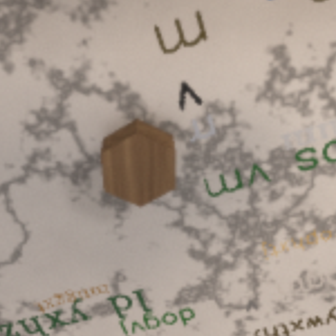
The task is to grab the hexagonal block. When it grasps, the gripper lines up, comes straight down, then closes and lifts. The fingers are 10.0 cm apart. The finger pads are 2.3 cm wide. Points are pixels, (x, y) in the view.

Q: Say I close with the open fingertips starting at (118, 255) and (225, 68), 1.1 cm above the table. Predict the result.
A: It's held firmly, and lifts cleanly.
